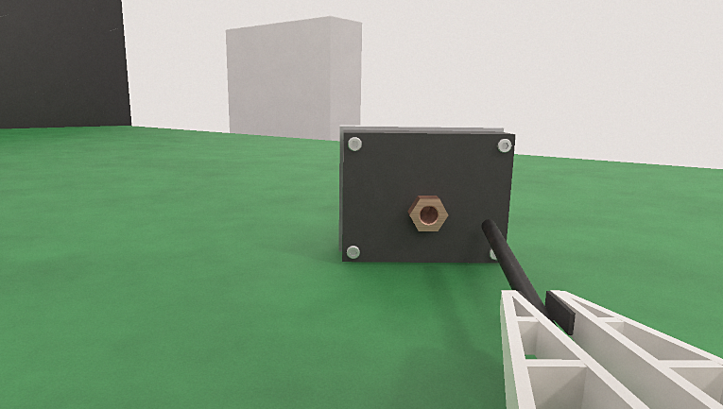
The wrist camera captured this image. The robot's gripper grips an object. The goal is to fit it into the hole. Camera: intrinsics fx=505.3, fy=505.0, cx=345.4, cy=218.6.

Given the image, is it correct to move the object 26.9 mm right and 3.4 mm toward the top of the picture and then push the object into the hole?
No. That move goes the wrong way. Swing the object's rear end 7 degrees right and 3 degrees toward the top of the picture, pivoting on its tip. Shift the object 26.9 mm left and 3.4 mm toward the top of the picture. Then push it straight in.
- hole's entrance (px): x=429, y=215
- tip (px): x=488, y=225
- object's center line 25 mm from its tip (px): x=497, y=243
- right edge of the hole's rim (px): x=438, y=215
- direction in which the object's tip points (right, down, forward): [0.11, -0.28, 0.95]
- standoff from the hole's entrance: 8.6 mm
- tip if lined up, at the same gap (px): x=432, y=219
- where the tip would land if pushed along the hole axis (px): x=483, y=221
